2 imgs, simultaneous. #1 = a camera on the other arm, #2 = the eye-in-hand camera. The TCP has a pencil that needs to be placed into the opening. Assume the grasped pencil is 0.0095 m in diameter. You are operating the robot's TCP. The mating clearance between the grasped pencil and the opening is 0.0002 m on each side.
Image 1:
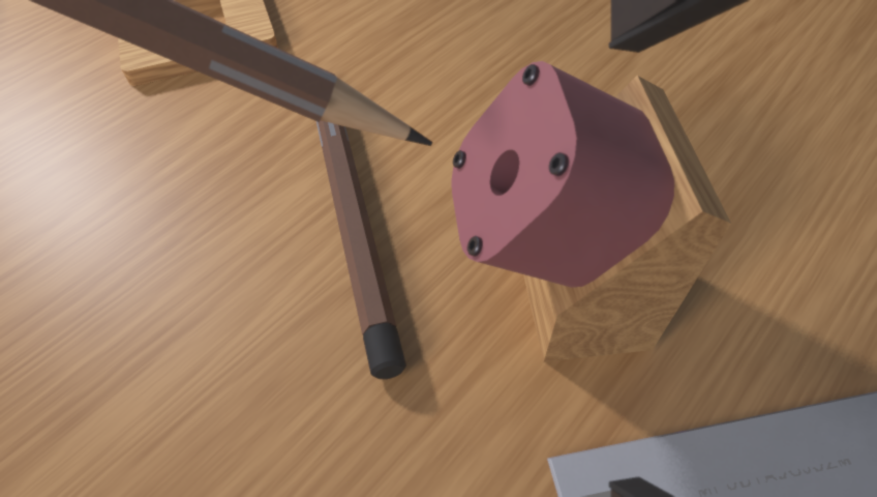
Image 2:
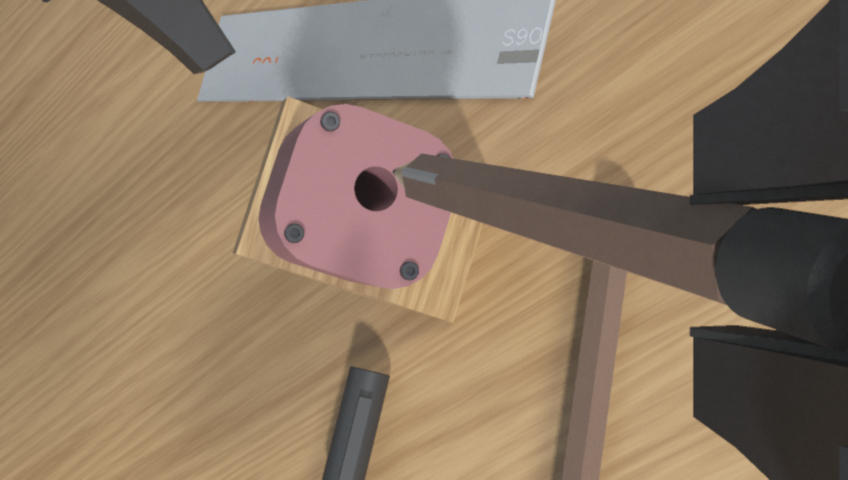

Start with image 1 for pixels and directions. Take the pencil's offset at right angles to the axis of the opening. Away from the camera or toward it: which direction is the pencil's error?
Toward the camera.

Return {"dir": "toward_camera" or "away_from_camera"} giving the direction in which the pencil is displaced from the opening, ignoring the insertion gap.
{"dir": "toward_camera"}

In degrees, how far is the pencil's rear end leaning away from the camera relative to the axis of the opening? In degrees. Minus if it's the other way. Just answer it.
7

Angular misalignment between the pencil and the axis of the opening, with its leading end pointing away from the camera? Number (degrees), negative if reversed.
-7
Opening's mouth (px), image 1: (504, 172)
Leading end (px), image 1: (431, 143)
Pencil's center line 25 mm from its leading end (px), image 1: (304, 88)
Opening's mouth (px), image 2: (376, 188)
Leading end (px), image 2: (394, 171)
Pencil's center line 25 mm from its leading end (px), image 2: (432, 181)
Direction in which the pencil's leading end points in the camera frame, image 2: [-0.30, -0.14, 0.95]
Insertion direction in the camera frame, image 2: [-0.31, 0.00, 0.95]
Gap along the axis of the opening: 1.9 cm
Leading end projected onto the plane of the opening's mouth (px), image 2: (370, 177)
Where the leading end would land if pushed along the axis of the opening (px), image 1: (511, 173)

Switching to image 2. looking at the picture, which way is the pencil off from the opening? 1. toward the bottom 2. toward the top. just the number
2

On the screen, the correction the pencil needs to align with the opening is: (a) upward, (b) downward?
(b) downward
